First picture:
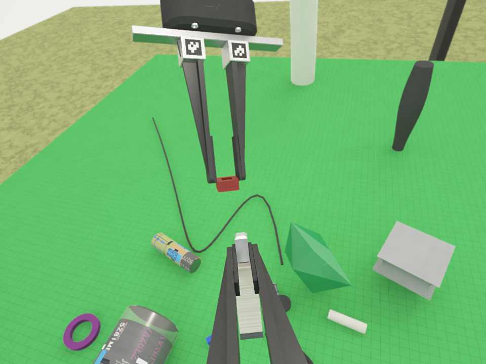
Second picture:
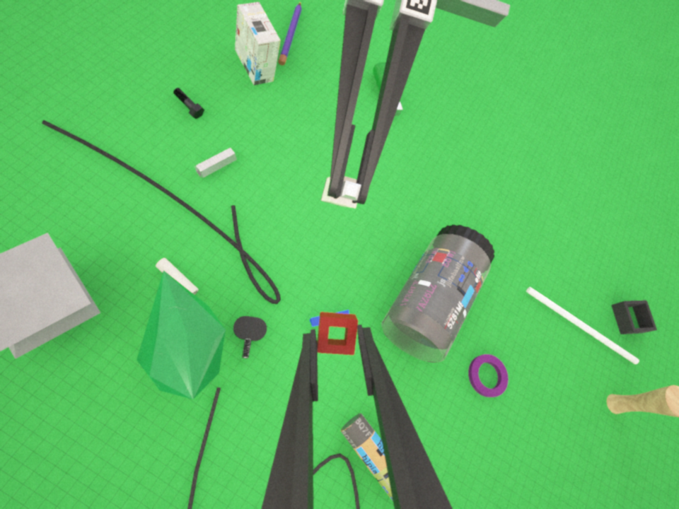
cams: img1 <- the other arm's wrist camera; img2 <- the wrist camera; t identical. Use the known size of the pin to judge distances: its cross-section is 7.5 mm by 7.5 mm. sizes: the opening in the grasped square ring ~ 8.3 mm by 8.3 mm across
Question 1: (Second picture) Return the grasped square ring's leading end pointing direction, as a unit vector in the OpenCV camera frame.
[-0.10, -0.14, 0.99]
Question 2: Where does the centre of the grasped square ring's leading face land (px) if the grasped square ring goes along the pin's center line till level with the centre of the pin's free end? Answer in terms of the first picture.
(229, 202)
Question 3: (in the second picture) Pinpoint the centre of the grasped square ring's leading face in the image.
(336, 330)
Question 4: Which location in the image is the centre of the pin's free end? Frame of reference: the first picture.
(240, 234)
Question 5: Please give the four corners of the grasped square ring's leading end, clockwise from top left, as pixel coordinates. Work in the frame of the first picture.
(216, 187), (236, 185), (239, 190), (218, 192)
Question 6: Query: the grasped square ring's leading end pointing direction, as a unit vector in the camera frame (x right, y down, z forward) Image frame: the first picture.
[0.07, 0.97, 0.23]
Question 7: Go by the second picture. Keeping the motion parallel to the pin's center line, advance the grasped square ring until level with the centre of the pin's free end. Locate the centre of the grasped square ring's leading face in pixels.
(333, 323)
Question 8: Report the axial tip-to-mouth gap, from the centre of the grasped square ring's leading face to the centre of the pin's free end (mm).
11.3
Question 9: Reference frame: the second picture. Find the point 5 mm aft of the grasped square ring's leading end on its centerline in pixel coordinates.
(337, 333)
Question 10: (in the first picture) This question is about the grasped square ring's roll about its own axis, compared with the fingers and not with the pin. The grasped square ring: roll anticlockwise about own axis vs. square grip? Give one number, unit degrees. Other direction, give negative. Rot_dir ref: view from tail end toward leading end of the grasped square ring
-11
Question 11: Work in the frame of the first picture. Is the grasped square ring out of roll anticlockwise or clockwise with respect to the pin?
Anticlockwise
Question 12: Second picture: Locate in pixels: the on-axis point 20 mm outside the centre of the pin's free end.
(359, 189)
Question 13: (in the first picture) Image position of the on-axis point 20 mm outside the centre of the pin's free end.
(237, 202)
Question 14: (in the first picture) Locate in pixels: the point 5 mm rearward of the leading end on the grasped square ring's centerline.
(227, 182)
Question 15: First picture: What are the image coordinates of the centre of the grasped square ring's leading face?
(227, 188)
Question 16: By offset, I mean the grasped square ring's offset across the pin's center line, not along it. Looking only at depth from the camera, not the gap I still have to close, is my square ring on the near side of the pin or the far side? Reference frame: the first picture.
It's on the far side.
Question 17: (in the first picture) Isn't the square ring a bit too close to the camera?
No
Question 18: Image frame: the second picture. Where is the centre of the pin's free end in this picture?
(351, 190)
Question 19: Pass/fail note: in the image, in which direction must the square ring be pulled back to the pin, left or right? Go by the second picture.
Right
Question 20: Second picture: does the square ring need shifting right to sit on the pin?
yes
